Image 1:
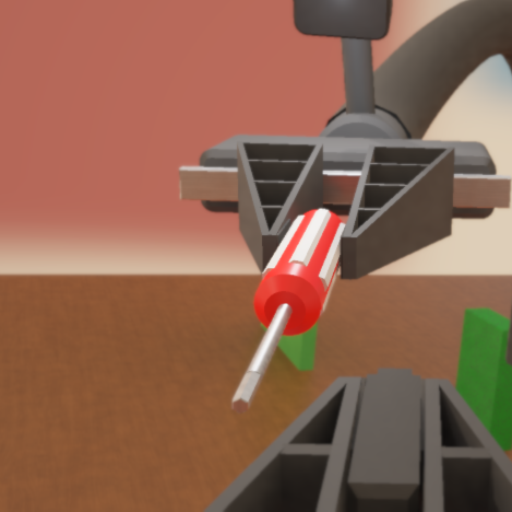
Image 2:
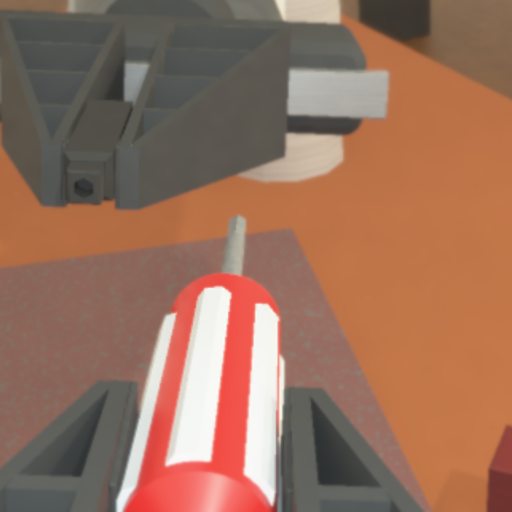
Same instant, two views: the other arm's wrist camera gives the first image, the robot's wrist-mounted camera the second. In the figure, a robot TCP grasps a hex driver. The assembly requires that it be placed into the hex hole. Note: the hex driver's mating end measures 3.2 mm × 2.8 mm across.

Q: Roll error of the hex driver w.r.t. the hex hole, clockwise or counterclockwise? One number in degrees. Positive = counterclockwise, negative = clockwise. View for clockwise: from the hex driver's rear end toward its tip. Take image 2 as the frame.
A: 2
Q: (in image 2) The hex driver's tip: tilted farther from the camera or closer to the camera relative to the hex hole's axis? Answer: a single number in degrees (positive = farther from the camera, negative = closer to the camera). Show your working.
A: If it were straight, the hex driver would be seen about 23° from end-on
It's seen about 19° from end-on
Its rear end leans 23 - 19 = 4° closer to the camera, so its tip points farther from the camera
So: 4
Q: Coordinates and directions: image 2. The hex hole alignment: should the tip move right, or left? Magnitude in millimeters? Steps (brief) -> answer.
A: Tip at [237, 223], hex hole at [83, 188]
Gap along the axis ≈ 0.9 mm
Pushed straight in, it lands at [237, 221]
Its miss has a component of 157.7 px right
Scale that way ≈ 5.68 px/mm
Offset = 157.7 / 5.68 = 27.8 mm
So: 27.8 mm left
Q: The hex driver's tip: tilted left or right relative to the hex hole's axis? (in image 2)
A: Right
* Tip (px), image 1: [239, 406]
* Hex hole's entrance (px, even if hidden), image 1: [395, 384]
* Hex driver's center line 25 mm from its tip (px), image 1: [269, 342]
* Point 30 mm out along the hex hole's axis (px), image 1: [400, 323]
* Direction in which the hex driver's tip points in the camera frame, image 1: [-0.01, 0.29, -0.96]
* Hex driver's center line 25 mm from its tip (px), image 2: [231, 274]
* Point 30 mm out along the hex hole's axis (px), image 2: [53, 259]
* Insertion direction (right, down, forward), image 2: [0.00, -0.36, 0.93]
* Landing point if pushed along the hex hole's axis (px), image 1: [238, 408]
